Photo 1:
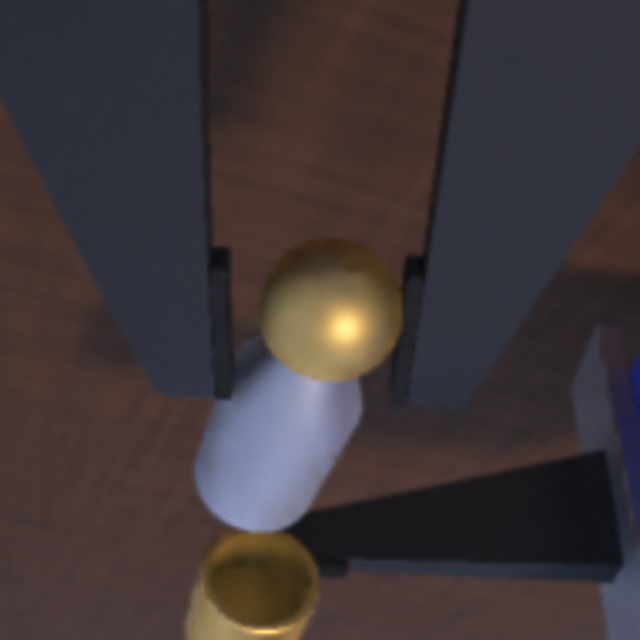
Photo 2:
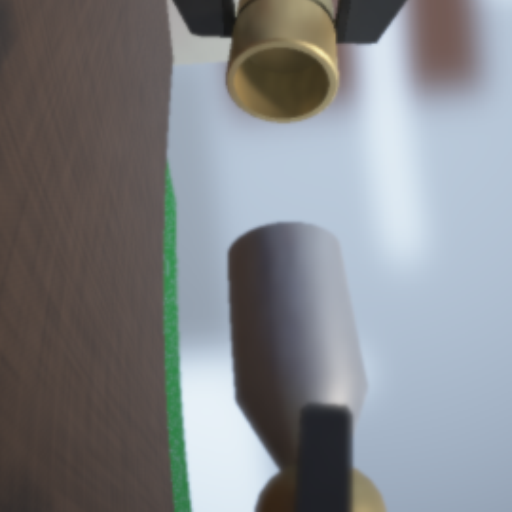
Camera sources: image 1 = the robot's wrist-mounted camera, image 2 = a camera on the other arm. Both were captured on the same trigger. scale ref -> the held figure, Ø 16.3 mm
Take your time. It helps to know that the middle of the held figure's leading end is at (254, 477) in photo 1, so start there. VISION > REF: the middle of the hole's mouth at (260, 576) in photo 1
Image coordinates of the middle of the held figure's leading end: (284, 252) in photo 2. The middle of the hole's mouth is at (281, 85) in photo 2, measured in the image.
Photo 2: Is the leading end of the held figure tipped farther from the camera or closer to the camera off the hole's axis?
Farther

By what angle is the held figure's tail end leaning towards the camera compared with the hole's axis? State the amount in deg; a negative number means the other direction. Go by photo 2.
2

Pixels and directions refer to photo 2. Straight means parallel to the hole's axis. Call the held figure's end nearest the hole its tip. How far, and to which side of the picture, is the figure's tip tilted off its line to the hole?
6° to the left

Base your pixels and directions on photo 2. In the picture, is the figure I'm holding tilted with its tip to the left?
Yes

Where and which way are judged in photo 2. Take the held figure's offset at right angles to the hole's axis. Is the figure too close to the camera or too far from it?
Too far

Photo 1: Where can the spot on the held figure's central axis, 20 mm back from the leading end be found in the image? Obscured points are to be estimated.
(289, 399)

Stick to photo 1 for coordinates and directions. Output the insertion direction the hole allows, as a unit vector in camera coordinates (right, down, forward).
[-0.29, 0.58, 0.76]

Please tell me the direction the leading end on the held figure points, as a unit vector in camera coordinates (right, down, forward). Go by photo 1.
[-0.33, 0.49, 0.81]

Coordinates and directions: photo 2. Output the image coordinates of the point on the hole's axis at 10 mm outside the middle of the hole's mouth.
(280, 126)

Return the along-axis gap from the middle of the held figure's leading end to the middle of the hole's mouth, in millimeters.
29.6

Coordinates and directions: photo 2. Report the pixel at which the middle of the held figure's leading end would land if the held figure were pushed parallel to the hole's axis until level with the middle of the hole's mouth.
(287, 109)

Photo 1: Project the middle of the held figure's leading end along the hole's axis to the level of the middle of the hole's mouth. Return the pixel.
(224, 577)

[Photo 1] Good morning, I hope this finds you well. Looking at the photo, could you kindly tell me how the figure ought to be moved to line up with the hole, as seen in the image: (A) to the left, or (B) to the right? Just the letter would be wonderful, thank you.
B

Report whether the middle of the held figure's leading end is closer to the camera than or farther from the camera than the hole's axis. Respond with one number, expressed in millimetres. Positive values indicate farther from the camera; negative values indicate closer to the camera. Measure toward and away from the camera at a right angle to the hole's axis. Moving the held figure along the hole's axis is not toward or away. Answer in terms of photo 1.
-2.3

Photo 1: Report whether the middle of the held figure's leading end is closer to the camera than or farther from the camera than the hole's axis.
Closer
